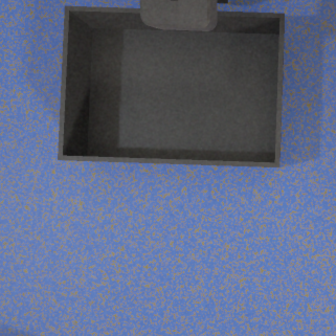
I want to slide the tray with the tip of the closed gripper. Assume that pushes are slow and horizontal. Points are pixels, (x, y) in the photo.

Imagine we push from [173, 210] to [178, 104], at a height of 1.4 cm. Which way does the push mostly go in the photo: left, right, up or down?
up

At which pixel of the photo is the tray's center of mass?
[180, 93]

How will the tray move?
It slides along with almost no turn.
